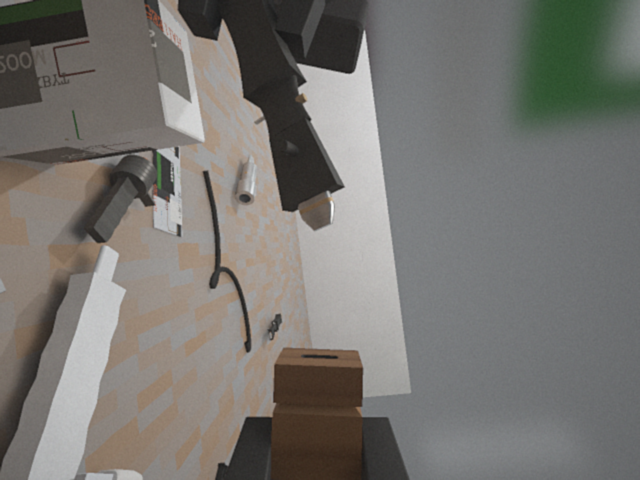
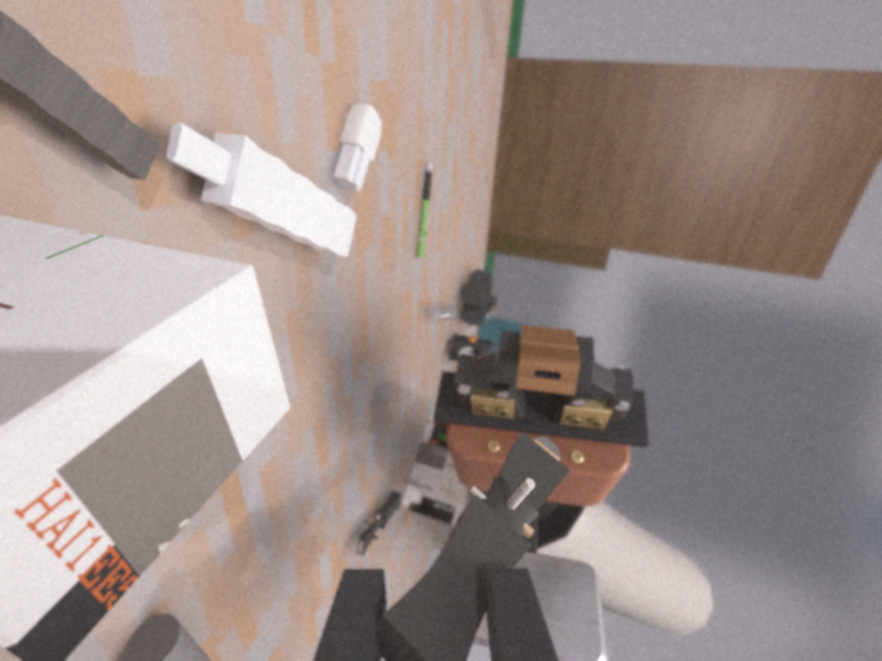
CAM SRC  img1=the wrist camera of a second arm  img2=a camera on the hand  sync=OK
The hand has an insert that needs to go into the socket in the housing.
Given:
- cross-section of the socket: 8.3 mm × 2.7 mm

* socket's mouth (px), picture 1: [319, 356]
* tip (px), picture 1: [323, 227]
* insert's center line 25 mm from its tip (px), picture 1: [287, 124]
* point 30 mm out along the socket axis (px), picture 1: [323, 220]
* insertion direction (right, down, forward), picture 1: [-0.03, 1.00, -0.06]
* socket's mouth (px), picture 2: [547, 374]
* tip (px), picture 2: [549, 443]
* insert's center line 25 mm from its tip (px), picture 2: [512, 501]
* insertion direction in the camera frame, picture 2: [0.18, -0.42, 0.89]
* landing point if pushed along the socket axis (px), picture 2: [546, 384]
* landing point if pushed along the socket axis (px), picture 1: [319, 361]
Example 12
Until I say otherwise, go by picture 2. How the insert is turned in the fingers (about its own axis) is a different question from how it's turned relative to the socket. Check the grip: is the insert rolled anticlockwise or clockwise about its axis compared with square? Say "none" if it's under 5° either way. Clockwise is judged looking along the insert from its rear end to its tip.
clockwise
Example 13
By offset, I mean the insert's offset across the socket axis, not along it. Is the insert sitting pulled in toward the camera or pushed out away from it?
Pushed out away from the camera, 3.5 mm.
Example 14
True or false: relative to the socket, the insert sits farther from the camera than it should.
True
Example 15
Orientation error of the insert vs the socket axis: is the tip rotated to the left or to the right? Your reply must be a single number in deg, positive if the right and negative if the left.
19
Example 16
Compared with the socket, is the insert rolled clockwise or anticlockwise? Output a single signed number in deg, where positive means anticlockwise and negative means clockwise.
-24
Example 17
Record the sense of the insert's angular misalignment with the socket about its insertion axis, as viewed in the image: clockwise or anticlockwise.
clockwise
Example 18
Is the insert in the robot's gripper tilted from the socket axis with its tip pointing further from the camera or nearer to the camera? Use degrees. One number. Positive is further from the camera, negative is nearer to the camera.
9
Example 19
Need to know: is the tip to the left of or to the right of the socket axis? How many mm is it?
0.6 mm left
